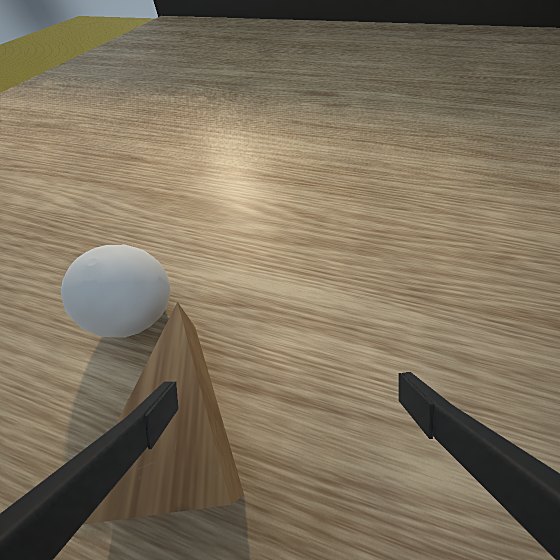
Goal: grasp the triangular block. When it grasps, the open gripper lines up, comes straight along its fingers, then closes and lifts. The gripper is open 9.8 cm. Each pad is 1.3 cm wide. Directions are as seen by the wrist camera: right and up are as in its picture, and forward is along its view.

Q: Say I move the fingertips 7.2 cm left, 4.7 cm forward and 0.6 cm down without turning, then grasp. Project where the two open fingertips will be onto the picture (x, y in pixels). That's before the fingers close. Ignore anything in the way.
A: (91, 372) and (247, 366)

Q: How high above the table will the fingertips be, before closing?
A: 2.1 cm

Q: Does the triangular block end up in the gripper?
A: Yes
